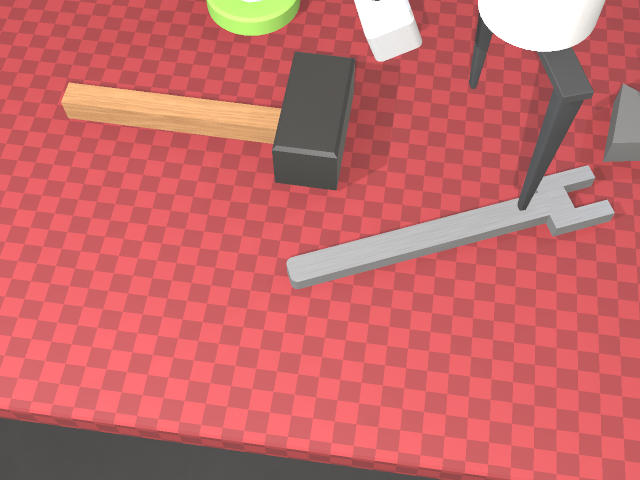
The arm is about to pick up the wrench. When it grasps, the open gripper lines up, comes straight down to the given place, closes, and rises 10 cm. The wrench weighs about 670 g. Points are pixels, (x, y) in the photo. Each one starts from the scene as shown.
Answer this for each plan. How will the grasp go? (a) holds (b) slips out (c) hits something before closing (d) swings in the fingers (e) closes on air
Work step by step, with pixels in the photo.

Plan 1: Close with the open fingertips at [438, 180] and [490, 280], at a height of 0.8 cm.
Way in: clear.
The fingers overlap it by 0.5 cm from their tips.
Width at the pads: 2.1 cm
Once gripped, the pads press on it head-on.
Weight: about 670 g
Center of mass: [462, 229], 0.1 cm horizontally from the middle of where it's gripped
The pads can hold that.
Answer: a

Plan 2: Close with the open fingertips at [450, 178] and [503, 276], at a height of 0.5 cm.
Way in: clear.
The fingers overlap it by 0.8 cm from their tips.
Width at the pads: 2.1 cm
Once gripped, the pads press on it head-on.
Weight: about 670 g
Center of mass: [462, 229], 1.3 cm horizontally from the middle of where it's gripped
The pads can hold that.
Answer: a

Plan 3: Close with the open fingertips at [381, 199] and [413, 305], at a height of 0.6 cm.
Way in: clear.
The fingers overlap it by 0.7 cm from their tips.
Width at the pads: 2.2 cm
Once gripped, the pads press on it about 5° from head-on.
Weight: about 670 g
Center of mass: [462, 229], 5.7 cm horizontally from the middle of where it's gripped
That's more twist than the pads can resist.
Answer: d
